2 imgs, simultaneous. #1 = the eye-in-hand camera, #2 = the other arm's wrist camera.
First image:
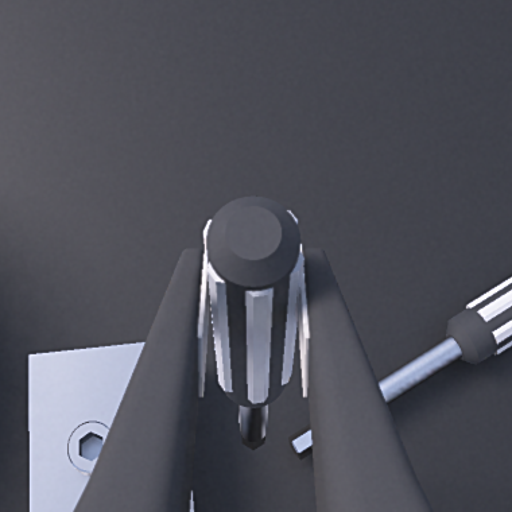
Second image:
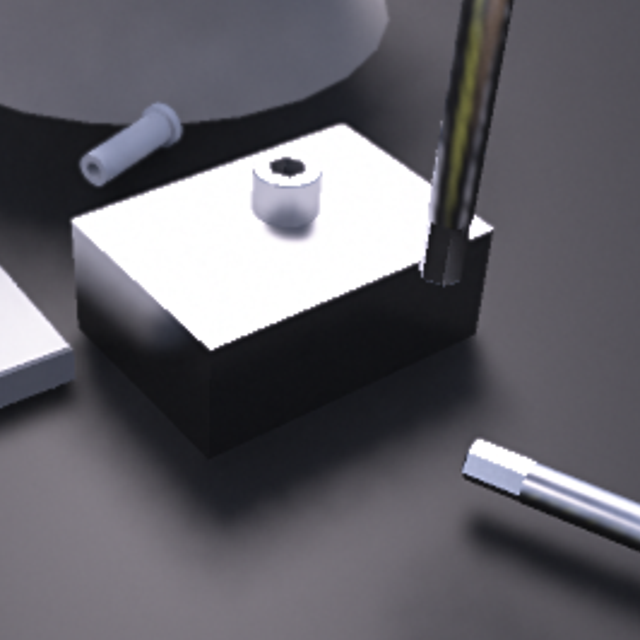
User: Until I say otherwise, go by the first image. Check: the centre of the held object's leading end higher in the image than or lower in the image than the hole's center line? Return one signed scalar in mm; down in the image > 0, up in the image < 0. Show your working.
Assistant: Tip at [253, 436], hole at [91, 446]
Gap along the axis ≈ 3.6 mm
Pushed straight in, it lands at [252, 438]
Its miss has a component of 8.8 px up in the image
Scale that way ≈ 4.17 px/mm
Offset = 8.8 / 4.17 = 2.1 mm
Final answer: -2.1
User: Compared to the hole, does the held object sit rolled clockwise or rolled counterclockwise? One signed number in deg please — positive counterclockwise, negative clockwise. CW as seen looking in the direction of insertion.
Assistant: -7
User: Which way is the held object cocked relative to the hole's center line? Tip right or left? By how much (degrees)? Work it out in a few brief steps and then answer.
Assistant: Tip at [253, 436]
50 mm back along its center line: [253, 384]
If it were straight, that would be at [265, 403]
The difference has a component of 12.2 px left
At about 4.58 px/mm, that's 12.2 / 4.58 = 2.7 mm
Its upper end leans asin(2.7 / 50) = 3° that way, so its tip points right
Final answer: 3° right
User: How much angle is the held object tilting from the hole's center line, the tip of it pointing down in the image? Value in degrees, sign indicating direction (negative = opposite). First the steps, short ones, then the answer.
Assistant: Tip at [253, 436]
50 mm back along its center line: [253, 384]
If it were straight, that would be at [265, 403]
The difference has a component of 19.5 px up in the image
At about 4.86 px/mm, that's 19.5 / 4.86 = 4.0 mm
Its upper end leans asin(4.0 / 50) = 5° that way, so its tip points down in the image
Final answer: 5
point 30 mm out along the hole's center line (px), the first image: [80, 428]
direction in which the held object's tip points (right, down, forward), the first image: [0.00, 0.58, 0.81]
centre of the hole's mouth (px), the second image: [287, 166]
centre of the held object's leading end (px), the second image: [439, 275]
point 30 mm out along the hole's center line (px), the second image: [296, 3]
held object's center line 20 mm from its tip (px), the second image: [460, 156]
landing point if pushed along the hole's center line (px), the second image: [437, 294]
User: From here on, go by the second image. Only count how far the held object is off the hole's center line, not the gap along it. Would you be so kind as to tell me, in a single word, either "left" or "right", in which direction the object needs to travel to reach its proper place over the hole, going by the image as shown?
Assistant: left
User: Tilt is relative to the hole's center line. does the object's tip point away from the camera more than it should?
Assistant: no
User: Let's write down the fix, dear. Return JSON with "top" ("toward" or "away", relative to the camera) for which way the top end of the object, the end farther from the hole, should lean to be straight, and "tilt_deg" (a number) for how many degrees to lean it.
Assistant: {"top": "toward", "tilt_deg": 5}
